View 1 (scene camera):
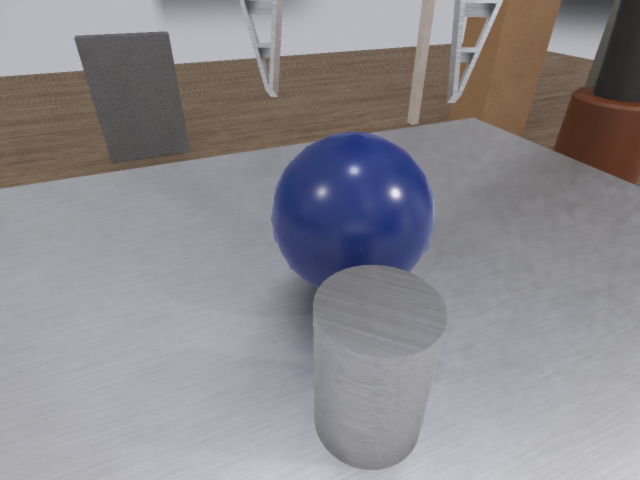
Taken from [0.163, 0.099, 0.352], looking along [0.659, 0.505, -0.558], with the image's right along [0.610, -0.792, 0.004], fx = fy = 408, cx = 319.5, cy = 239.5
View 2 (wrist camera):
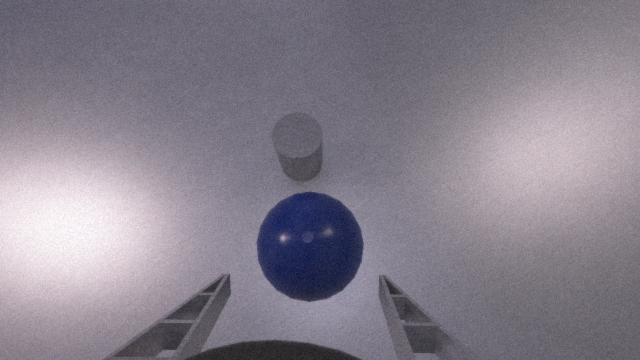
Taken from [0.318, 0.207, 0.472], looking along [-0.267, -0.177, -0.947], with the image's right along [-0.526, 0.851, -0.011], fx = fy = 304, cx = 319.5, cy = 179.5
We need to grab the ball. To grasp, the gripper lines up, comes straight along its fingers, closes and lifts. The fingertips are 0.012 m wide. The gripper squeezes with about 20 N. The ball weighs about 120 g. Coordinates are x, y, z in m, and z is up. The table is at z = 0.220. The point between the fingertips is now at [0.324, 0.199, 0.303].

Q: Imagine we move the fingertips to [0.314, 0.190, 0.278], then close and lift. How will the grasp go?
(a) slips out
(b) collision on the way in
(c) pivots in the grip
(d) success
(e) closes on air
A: a

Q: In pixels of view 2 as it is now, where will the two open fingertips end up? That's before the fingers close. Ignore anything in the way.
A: [240, 261] and [366, 262]

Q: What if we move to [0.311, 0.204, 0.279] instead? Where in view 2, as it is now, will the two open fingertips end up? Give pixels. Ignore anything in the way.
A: [260, 269] and [388, 270]

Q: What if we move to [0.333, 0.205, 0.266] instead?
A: [245, 301] and [368, 303]
